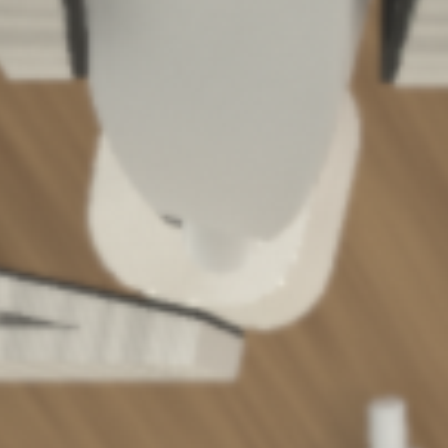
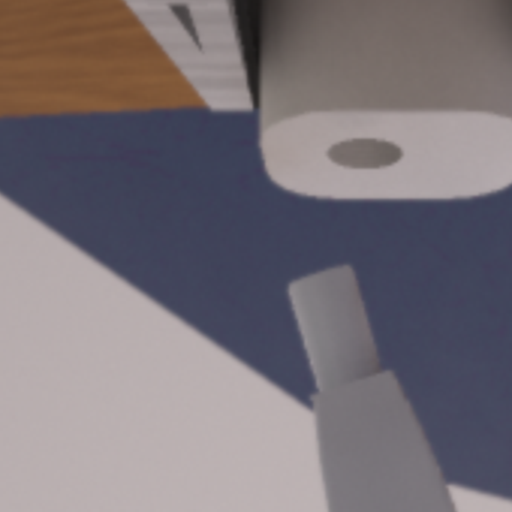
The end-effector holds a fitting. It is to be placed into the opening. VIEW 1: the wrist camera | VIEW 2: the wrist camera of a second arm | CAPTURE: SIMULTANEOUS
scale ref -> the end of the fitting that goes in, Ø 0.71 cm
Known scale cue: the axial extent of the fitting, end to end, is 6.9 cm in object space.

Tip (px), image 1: [221, 236]
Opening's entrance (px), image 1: [187, 186]
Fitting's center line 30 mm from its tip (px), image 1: [230, 57]
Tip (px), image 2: [319, 275]
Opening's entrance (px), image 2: [365, 154]
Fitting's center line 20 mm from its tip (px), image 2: [374, 460]
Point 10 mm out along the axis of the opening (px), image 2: [365, 258]
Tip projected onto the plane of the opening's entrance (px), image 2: [319, 180]
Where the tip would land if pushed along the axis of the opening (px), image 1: [243, 253]

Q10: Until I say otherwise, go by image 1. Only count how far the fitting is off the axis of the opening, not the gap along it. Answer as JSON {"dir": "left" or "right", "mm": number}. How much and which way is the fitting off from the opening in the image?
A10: {"dir": "right", "mm": 5.6}

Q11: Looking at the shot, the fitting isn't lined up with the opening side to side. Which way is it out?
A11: Right

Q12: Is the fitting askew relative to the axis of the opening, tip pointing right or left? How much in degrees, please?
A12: Left, 14.0 degrees

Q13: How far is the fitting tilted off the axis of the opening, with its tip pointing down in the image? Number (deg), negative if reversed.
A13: +14.2

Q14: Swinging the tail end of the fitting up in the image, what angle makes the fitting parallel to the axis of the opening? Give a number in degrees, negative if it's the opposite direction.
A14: -14.2

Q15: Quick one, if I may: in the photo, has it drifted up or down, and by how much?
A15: Down, 6.2 mm

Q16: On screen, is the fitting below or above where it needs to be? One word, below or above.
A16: below

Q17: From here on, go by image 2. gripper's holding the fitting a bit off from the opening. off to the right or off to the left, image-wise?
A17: to the left
